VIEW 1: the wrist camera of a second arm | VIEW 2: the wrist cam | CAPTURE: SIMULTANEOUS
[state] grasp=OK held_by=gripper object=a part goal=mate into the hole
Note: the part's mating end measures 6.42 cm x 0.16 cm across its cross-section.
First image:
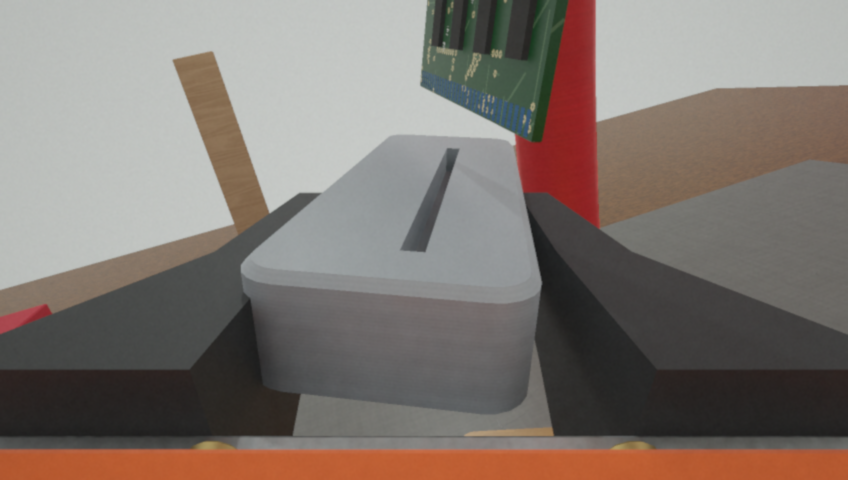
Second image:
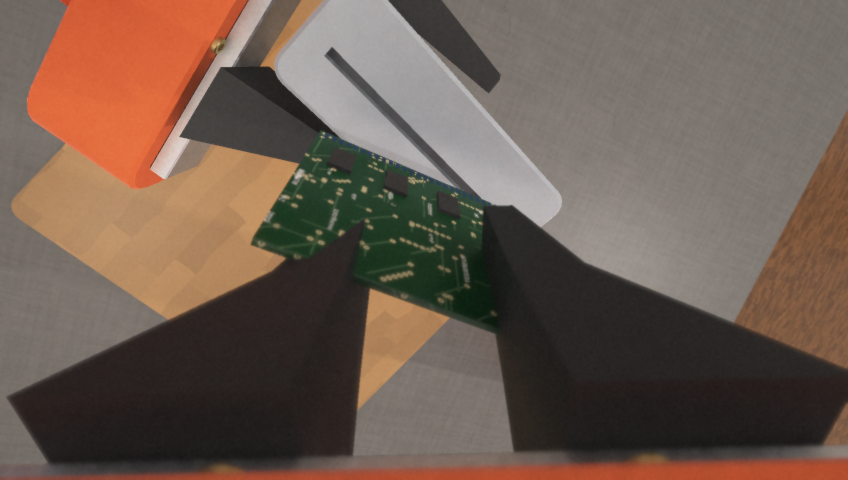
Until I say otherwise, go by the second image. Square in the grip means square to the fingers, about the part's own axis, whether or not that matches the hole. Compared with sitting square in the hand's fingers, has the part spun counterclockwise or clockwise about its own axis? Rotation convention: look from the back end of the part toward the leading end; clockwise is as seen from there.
clockwise
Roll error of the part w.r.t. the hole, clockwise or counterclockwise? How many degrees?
counterclockwise, 22°
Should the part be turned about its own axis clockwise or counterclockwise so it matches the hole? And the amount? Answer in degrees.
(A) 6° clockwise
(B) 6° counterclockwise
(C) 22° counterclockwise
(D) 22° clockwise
D
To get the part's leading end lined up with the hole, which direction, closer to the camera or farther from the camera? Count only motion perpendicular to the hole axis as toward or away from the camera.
closer
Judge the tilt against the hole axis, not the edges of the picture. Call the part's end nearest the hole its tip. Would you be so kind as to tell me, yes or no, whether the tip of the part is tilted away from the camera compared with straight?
No
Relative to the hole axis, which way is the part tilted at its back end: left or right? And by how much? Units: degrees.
left, 4°
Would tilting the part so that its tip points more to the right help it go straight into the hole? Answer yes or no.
no
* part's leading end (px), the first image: (462, 106)
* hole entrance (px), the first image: (439, 182)
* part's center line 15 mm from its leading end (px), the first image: (472, 21)
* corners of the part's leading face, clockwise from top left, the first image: (420, 87), (426, 87), (538, 141), (527, 140)
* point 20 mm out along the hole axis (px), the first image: (443, 69)
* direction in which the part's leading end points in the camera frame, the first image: [-0.09, 0.92, 0.38]
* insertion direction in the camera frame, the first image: [-0.02, 0.93, 0.37]
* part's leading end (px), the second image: (430, 179)
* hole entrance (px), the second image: (413, 137)
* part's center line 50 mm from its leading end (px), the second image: (435, 283)
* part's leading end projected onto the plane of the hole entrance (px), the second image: (427, 165)
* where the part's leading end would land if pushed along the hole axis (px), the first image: (458, 171)
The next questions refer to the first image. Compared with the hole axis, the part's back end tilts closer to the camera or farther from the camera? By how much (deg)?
closer, 1°
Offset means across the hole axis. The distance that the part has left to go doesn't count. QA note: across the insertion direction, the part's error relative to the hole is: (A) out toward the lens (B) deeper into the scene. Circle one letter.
B
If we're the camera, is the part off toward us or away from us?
away from us
